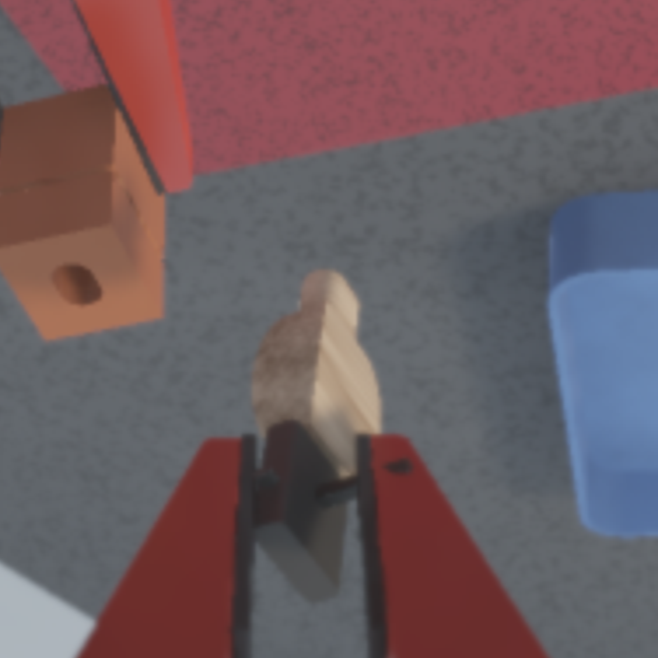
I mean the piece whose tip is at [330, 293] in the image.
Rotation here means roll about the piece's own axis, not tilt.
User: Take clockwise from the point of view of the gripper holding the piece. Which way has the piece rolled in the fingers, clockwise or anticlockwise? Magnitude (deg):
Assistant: anticlockwise, 29°

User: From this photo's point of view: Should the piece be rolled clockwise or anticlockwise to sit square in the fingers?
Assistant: clockwise

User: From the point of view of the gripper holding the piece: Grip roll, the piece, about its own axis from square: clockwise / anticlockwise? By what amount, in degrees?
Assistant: anticlockwise, 29°

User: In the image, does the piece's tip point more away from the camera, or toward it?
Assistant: away

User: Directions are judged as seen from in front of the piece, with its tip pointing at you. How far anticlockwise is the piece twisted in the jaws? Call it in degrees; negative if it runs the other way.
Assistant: -29
